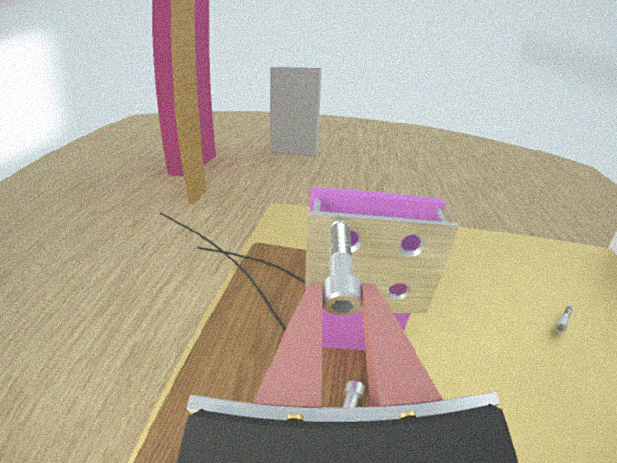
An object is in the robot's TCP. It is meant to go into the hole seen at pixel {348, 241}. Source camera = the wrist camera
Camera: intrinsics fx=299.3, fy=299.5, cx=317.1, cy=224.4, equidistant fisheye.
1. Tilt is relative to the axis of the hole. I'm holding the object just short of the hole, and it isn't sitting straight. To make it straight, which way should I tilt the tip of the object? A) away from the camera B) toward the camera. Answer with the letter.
A

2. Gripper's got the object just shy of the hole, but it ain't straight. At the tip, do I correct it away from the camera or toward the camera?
Away

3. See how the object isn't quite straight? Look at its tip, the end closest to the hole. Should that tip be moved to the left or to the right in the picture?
Right

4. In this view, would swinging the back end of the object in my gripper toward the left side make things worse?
No

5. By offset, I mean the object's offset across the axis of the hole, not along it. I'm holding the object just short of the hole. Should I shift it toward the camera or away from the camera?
I should shift it away from the camera.

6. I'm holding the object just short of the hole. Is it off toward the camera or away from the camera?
It's off toward the camera.

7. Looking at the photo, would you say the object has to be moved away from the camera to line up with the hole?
Yes

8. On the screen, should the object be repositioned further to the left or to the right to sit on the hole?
It should be repositioned further to the right.

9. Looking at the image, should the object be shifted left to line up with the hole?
No
